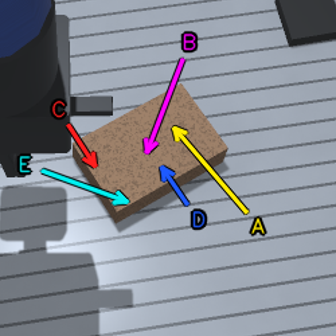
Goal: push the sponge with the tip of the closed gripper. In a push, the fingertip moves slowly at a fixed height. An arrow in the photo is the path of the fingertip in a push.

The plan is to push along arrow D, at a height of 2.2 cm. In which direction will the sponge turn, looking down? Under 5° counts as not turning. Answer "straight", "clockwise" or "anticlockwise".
straight
